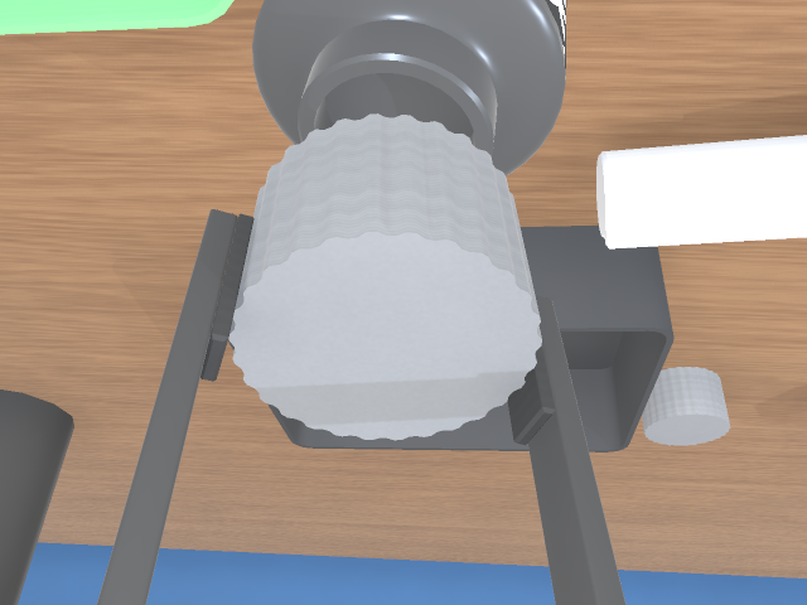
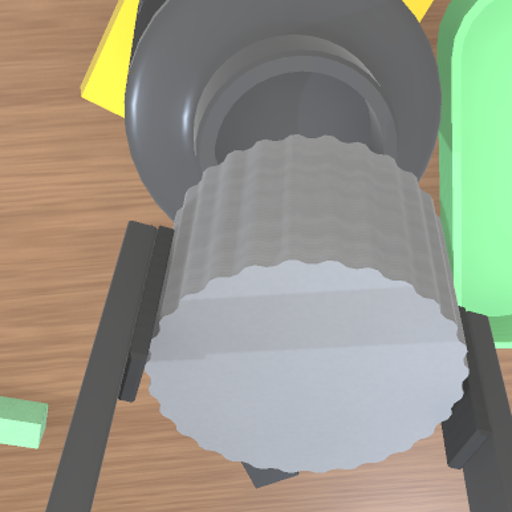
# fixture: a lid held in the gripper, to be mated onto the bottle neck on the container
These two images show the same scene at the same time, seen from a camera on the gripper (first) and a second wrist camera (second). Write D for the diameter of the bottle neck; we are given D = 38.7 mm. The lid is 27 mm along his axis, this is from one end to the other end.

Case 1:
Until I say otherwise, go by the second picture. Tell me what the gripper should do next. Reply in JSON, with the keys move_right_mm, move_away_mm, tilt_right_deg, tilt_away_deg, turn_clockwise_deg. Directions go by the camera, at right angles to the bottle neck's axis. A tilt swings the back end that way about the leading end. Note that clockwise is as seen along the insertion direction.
{"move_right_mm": 3.9, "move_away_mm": -4.0, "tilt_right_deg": 11, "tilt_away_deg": -7, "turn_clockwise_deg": 0}
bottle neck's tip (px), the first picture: (394, 141)
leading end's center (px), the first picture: (386, 229)
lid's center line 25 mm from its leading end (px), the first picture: (386, 340)
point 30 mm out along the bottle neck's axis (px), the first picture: (368, 260)
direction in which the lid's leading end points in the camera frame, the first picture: [-0.02, -0.70, 0.72]
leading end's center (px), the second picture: (308, 252)
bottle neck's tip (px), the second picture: (300, 157)
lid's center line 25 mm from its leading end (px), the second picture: (308, 370)
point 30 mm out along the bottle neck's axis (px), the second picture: (328, 233)
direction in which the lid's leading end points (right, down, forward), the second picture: [-0.02, -0.70, 0.72]
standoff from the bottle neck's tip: 26.9 mm
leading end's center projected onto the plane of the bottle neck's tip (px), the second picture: (287, 182)
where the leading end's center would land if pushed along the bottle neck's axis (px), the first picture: (408, 123)
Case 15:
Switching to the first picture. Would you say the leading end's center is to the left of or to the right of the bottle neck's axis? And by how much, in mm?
right, 1.9 mm
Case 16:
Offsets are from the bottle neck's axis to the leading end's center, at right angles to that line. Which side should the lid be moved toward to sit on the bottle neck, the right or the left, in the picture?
left
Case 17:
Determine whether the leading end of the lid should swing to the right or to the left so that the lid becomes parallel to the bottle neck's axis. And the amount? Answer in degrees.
right, 7 degrees
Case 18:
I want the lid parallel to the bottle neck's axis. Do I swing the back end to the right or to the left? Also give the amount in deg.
left, 7 degrees
